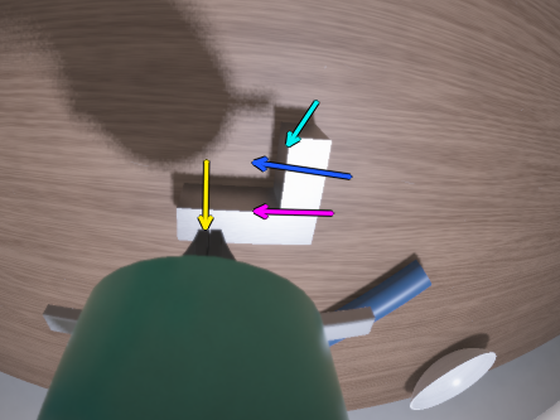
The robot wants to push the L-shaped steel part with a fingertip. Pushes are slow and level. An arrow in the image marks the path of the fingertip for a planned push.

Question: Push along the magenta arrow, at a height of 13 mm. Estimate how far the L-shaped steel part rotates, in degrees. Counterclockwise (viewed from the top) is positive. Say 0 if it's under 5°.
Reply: -26
